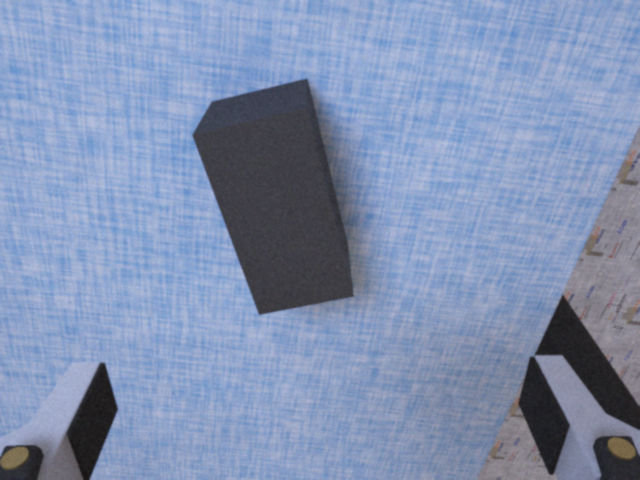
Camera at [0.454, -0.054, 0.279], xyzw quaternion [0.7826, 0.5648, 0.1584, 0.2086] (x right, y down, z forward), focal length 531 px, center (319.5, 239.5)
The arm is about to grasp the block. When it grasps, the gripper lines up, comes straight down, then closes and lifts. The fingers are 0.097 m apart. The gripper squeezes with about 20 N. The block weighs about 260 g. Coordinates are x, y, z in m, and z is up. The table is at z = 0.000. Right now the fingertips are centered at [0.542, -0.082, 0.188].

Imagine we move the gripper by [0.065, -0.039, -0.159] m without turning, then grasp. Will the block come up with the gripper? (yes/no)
yes

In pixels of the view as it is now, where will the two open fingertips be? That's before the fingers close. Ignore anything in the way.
[200, 271] and [372, 269]

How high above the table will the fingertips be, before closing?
0.030 m
